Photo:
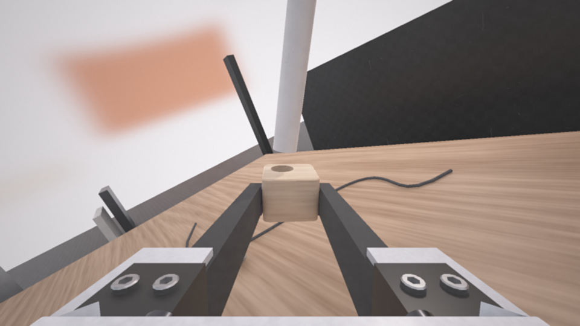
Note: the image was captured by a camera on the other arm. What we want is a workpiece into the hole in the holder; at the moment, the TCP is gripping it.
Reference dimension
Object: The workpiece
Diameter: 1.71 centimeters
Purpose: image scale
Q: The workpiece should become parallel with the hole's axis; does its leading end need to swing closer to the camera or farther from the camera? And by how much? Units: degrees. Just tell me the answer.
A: Closer, 3 deg
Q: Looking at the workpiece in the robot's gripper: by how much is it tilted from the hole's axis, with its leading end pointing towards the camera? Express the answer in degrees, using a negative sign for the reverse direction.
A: -3
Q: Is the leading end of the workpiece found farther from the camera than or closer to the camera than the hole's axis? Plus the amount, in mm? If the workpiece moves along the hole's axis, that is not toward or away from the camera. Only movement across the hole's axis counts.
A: Unclear from this view: somewhere between 5.0 mm closer and 6.0 mm farther. A closer look or another angle would help.
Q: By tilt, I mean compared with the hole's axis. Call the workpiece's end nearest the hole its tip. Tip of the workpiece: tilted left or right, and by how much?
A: Left by 6°
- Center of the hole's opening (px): (282, 168)
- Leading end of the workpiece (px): (284, 149)
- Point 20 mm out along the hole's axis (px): (282, 141)
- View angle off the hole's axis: 73 deg
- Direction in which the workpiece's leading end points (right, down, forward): [-0.12, 0.94, 0.31]
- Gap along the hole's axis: 14.6 mm
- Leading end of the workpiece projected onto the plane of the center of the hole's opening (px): (284, 168)
